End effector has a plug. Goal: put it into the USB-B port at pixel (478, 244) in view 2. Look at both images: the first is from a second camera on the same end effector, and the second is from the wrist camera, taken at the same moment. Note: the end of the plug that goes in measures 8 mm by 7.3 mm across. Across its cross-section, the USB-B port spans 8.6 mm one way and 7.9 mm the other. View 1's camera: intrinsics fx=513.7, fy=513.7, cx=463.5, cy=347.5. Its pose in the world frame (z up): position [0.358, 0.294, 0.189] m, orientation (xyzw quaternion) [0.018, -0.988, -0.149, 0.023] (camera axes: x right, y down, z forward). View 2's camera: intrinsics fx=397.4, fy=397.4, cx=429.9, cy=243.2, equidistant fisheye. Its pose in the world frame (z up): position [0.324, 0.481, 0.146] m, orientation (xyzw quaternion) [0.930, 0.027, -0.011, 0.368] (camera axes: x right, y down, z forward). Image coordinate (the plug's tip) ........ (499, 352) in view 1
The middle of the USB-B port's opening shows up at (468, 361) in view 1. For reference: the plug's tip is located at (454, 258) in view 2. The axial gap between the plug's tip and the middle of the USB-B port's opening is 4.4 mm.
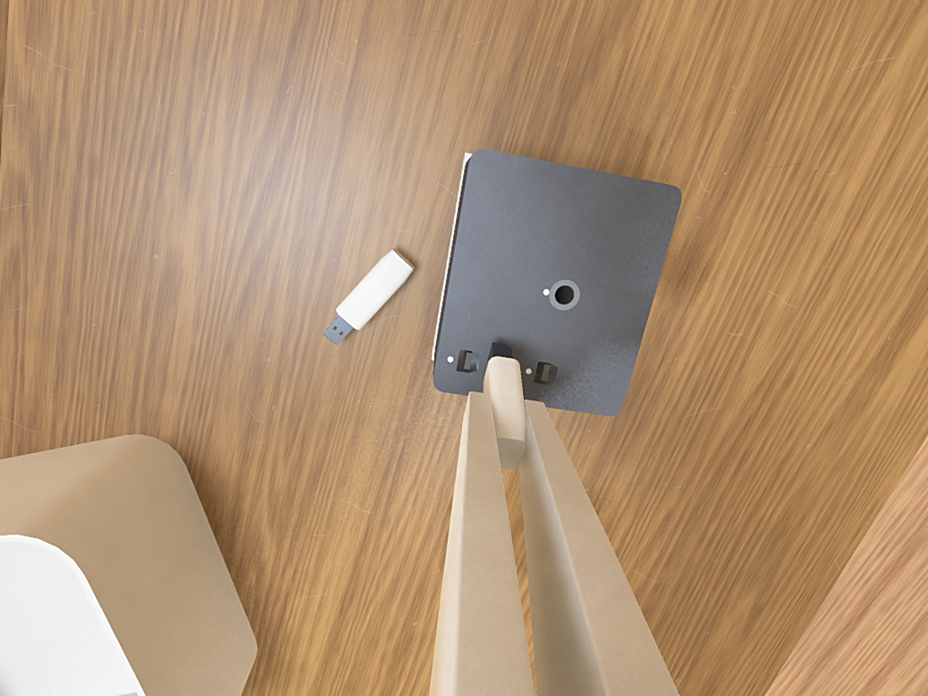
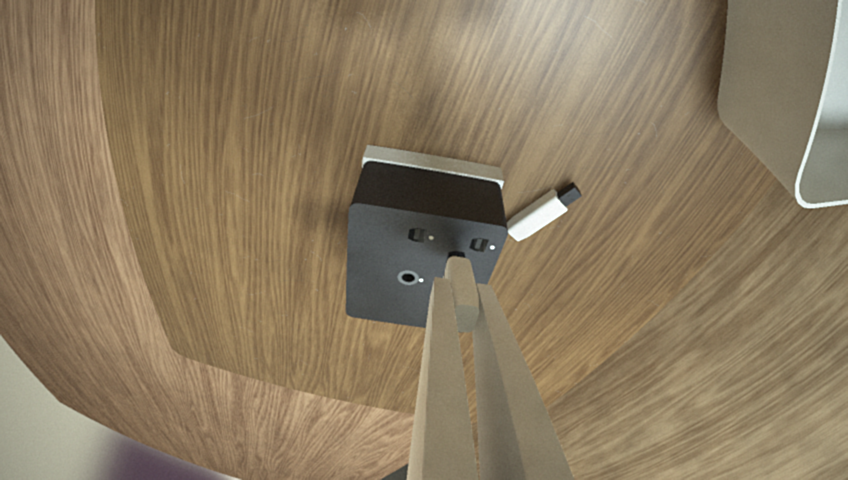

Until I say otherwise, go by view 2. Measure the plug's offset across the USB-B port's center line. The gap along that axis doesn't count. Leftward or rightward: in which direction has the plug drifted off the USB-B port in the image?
Leftward
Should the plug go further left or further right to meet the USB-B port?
right
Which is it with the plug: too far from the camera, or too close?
Too far from the camera, 3.9 mm.
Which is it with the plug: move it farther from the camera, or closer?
Move it closer to the camera, 3.9 mm.
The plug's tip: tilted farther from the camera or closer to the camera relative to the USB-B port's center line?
farther
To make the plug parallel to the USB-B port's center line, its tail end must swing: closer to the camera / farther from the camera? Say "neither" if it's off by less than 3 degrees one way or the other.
farther
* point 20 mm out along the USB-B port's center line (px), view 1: (471, 381)
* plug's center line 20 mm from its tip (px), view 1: (502, 388)
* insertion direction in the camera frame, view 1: [-0.04, -0.30, 0.95]
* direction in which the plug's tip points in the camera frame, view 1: [0.02, -0.58, 0.82]
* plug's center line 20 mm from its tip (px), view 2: (458, 279)
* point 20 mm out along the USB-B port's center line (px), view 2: (480, 276)
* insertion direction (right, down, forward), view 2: [0.04, -0.68, 0.73]
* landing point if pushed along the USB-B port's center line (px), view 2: (454, 251)
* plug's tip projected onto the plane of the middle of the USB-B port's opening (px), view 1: (498, 348)
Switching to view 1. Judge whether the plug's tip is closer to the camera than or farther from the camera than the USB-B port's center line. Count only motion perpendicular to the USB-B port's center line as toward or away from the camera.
closer
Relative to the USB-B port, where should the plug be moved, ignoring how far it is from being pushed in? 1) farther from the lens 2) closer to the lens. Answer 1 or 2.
1
